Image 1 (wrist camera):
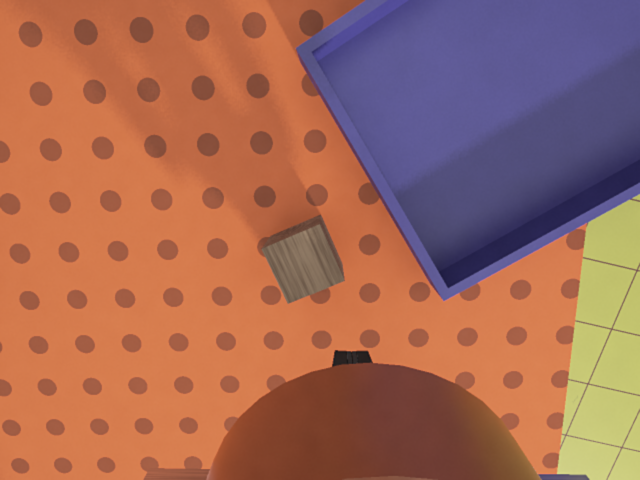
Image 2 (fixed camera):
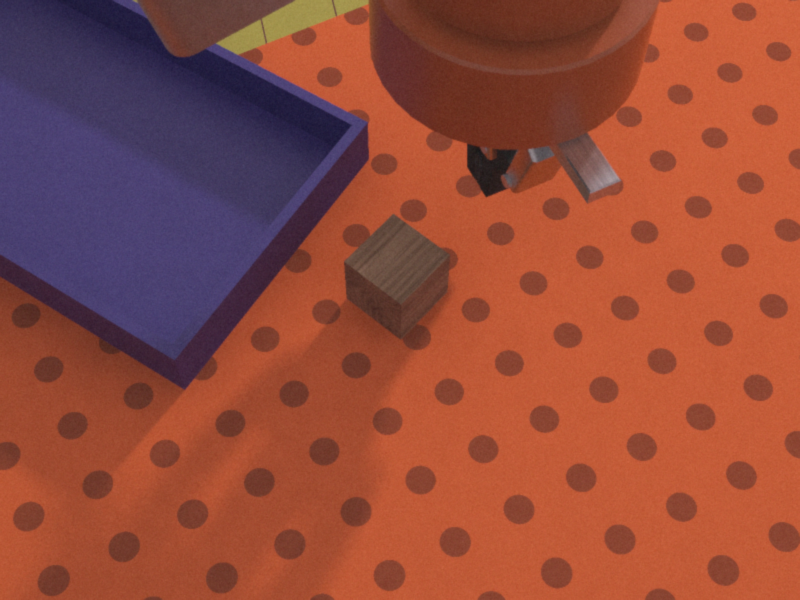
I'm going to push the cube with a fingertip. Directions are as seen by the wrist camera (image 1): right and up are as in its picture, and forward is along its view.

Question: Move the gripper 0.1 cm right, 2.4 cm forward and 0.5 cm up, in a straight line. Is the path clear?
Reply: No.
